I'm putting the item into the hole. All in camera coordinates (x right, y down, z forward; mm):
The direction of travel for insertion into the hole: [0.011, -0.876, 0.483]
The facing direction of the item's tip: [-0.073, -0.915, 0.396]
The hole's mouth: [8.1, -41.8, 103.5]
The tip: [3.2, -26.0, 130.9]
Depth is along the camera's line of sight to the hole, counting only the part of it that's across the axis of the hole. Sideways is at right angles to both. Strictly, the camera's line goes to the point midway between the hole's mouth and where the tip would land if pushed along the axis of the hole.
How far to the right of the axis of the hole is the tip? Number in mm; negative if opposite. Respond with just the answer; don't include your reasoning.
-7
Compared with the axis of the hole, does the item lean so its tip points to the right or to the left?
Left
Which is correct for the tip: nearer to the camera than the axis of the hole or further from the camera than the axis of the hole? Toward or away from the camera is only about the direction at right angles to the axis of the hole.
Further
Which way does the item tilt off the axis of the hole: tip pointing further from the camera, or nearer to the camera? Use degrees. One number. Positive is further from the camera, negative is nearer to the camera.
-5.7
